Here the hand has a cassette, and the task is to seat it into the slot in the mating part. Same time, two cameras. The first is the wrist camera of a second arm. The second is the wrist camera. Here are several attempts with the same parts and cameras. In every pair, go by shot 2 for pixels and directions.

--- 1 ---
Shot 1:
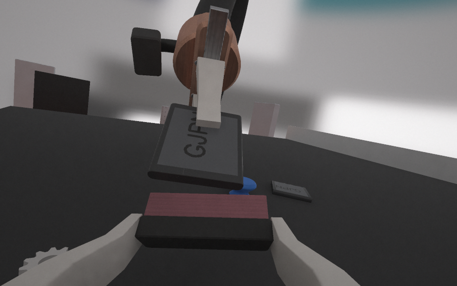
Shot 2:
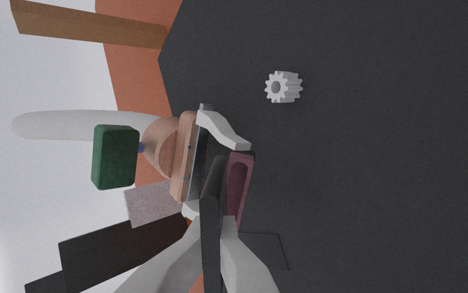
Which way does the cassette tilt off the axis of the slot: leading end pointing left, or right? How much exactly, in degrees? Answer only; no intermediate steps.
3 deg left

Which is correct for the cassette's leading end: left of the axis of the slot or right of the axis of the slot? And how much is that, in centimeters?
0.96 cm left
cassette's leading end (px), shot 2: [221, 192]

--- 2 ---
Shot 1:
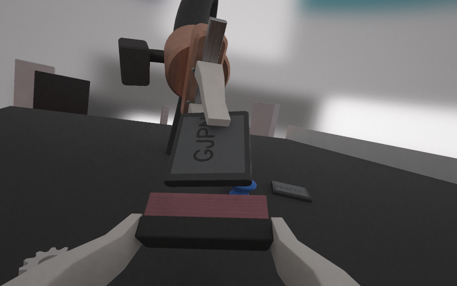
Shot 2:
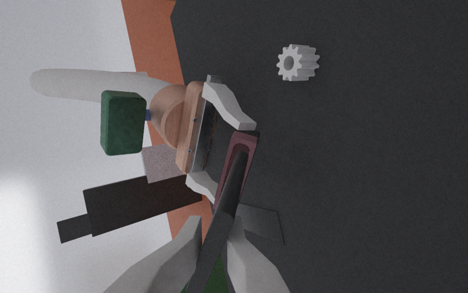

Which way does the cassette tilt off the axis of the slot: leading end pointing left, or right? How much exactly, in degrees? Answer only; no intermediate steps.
0 deg

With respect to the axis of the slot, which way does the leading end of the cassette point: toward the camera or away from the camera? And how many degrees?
0 deg
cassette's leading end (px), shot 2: [230, 184]

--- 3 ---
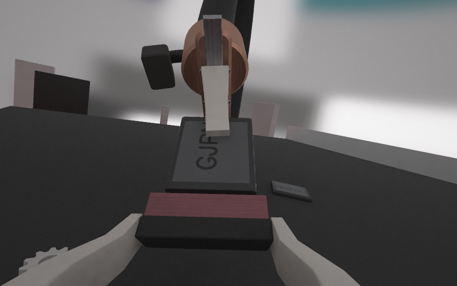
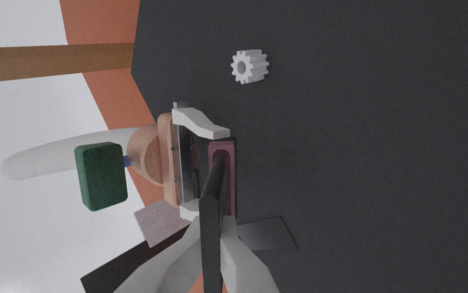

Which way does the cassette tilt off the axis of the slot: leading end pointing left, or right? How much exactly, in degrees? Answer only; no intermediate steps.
0 deg

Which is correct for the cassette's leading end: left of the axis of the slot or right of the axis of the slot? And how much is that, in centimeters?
0.00 cm

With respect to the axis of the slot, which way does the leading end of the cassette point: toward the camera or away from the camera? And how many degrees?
0 deg
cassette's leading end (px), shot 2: [221, 192]

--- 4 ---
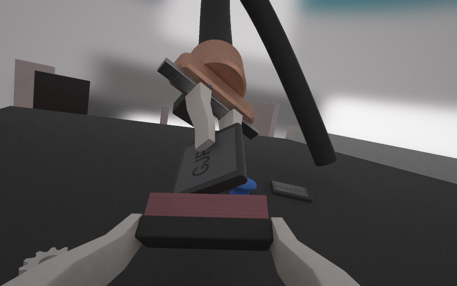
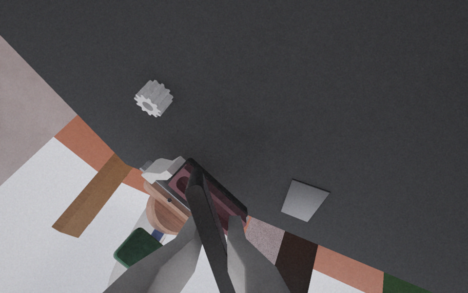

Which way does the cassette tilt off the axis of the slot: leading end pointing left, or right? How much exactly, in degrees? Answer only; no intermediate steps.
6 deg left

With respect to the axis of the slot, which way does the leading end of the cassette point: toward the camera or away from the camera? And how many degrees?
14 deg away
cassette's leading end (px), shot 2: [207, 203]
